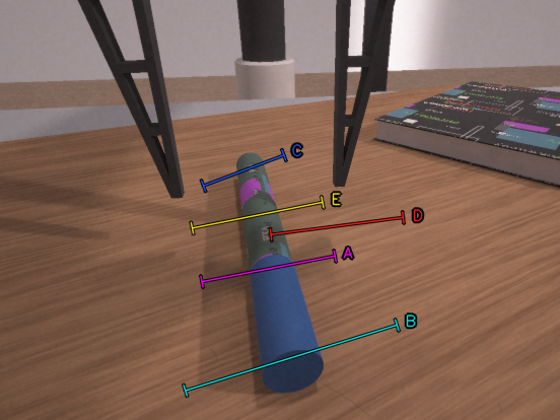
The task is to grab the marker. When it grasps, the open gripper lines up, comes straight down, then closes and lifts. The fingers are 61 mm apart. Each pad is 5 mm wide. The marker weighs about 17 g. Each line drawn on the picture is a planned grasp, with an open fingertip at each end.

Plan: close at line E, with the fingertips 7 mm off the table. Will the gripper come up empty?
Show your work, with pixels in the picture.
Open fingertips: [192, 228] and [322, 202]
Way in: clear.
The fingers overlap it by 9 mm from their tips.
Width at the pads: 16 mm
Once gripped, the pads press on it about 10° from head-on.
Weight: about 17 g
Center of mass: [263, 228], 13 mm horizontally from the middle of where it's gripped
The pads can hold that.
Answer: No
